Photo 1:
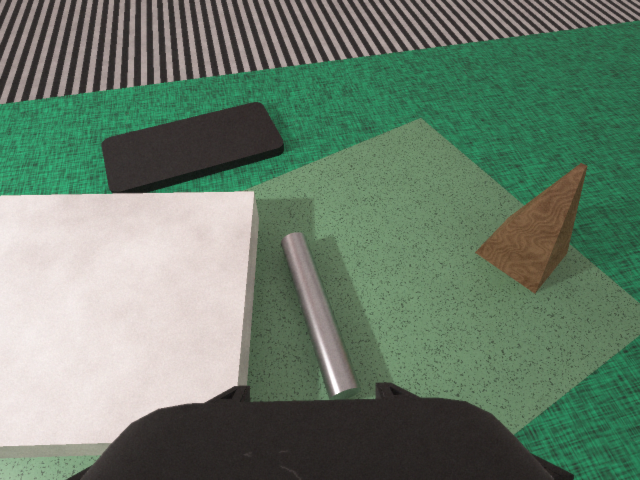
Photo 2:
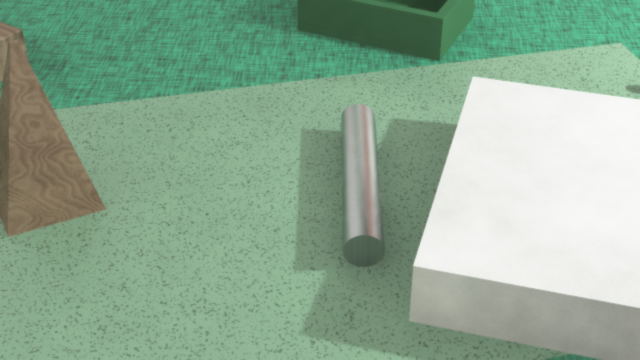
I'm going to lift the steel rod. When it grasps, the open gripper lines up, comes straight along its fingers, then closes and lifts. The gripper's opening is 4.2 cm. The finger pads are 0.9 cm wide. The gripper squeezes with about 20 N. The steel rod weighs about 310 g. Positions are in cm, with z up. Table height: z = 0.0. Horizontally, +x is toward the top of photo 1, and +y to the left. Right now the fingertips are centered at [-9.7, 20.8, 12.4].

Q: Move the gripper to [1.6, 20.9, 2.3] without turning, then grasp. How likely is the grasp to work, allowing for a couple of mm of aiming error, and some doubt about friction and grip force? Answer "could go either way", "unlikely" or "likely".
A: unlikely

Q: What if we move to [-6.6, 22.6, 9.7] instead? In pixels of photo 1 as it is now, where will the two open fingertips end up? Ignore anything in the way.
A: [223, 342] and [320, 340]

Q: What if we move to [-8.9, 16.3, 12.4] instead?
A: [383, 376] and [503, 374]

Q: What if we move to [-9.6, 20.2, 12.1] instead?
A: [268, 401] and [390, 398]
